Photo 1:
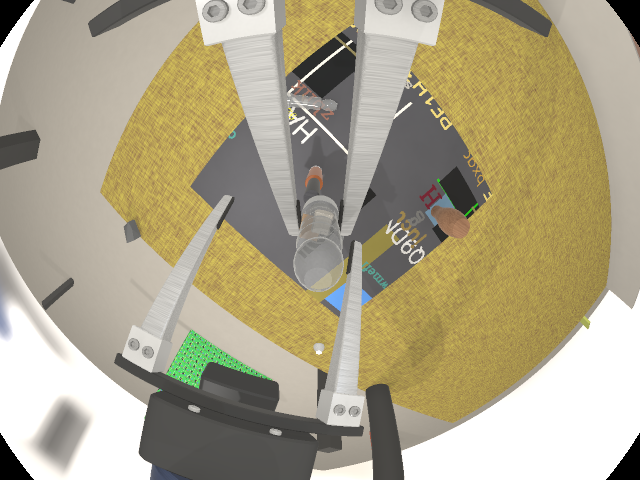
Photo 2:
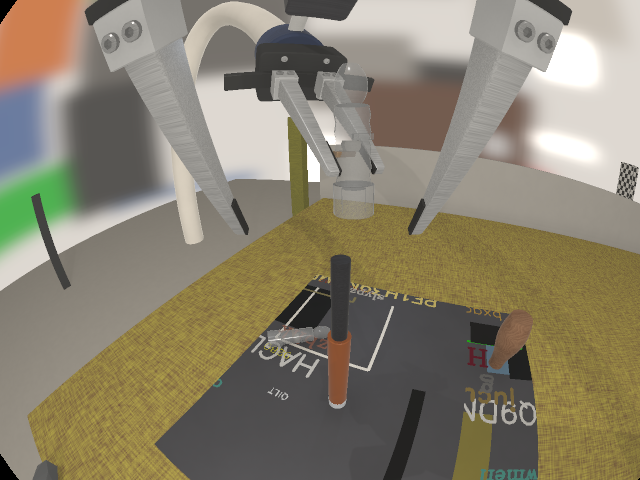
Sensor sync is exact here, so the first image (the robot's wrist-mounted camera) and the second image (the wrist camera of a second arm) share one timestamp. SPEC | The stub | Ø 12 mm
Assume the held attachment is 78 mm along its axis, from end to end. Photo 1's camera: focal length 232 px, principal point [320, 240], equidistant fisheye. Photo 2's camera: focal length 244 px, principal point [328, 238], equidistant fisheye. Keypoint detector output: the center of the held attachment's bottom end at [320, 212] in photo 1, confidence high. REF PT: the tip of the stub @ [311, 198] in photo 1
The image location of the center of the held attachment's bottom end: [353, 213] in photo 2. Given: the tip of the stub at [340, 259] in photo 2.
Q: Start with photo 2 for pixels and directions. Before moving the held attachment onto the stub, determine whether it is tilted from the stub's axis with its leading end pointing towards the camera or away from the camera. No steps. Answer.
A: towards
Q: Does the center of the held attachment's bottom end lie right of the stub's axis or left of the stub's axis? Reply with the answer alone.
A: right
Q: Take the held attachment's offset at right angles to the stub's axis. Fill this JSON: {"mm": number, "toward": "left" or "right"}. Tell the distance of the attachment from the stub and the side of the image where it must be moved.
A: {"mm": 6.7, "toward": "left"}
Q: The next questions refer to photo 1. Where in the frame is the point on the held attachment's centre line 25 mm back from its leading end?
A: [320, 225]
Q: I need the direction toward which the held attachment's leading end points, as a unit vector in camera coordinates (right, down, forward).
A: [0.01, -0.36, 0.93]
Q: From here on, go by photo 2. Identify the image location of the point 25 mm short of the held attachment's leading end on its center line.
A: [353, 166]
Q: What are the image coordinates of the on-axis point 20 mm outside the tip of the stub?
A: [341, 227]
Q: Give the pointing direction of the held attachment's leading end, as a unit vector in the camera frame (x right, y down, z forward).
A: [0.04, 0.92, 0.39]
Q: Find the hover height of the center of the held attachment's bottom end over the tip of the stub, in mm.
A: 28.0
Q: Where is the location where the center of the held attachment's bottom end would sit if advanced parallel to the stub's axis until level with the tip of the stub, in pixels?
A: [352, 259]
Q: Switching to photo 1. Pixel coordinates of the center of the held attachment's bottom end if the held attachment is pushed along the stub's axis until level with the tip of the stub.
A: [320, 201]
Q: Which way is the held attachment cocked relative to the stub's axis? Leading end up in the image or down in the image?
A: down
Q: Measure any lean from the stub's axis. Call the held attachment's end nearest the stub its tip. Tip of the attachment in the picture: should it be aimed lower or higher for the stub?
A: higher
